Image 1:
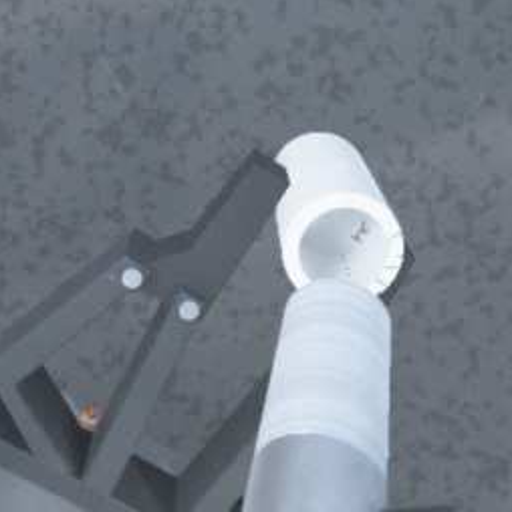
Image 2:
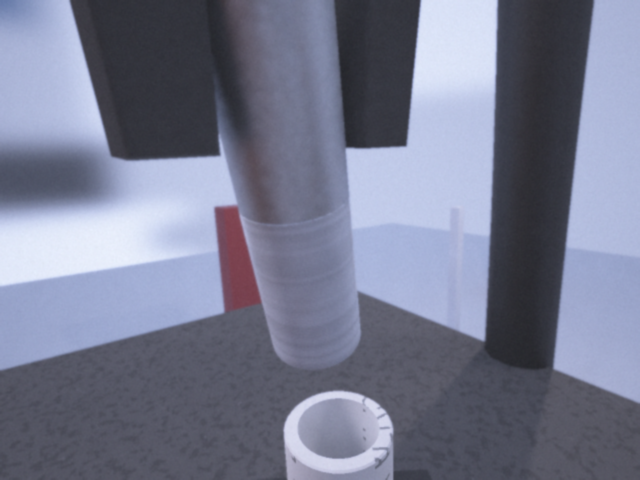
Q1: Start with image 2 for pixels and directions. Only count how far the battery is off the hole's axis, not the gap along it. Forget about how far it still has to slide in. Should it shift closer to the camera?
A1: No

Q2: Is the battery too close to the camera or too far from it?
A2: Too close

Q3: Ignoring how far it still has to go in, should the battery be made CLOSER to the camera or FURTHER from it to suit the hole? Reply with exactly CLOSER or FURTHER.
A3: FURTHER

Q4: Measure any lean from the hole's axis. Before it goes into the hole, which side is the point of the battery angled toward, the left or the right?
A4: It's angled toward the right.

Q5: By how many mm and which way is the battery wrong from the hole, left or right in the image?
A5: 4 mm left

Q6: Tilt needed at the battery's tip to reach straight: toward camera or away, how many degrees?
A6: Toward, 17°

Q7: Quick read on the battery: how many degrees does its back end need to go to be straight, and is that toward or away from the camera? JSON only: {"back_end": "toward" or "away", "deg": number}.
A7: {"back_end": "away", "deg": 17}
